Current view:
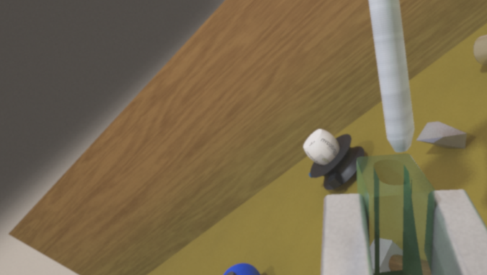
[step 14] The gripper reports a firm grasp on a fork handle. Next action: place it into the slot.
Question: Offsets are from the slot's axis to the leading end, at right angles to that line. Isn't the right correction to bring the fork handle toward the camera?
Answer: Yes
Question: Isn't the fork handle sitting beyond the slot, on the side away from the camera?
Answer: Yes
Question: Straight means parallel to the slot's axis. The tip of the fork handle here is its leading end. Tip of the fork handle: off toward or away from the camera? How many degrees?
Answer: Toward, 5°
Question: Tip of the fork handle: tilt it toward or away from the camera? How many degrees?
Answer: Away, 5°
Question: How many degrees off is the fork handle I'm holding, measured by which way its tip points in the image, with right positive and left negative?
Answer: 8°
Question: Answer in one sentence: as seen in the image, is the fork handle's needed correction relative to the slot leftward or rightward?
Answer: Its needed correction is leftward.
